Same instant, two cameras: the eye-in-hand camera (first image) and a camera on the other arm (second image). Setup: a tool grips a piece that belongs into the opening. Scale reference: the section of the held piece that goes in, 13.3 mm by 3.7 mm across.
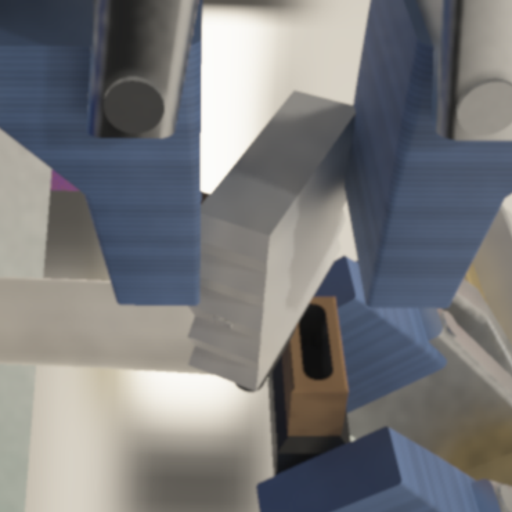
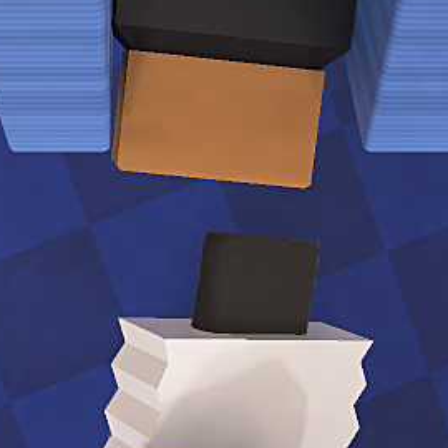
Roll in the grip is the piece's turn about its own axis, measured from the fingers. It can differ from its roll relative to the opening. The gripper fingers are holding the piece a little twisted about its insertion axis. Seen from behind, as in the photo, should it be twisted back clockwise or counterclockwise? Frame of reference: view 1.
Counterclockwise
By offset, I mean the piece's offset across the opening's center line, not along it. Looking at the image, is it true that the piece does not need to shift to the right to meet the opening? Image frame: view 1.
No
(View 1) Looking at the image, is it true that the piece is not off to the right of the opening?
Yes
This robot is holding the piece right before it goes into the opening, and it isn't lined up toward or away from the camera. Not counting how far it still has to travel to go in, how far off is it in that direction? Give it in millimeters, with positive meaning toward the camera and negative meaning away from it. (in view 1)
+8.3 mm
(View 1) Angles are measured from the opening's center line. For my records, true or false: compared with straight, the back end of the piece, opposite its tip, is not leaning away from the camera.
False
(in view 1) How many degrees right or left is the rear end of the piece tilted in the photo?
2° right.
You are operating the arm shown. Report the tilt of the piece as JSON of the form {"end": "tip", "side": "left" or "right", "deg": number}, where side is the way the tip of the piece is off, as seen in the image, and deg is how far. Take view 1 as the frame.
{"end": "tip", "side": "left", "deg": 2}
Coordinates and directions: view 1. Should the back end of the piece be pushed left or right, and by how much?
Left, 2°
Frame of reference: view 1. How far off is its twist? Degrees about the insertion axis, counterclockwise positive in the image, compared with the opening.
-26
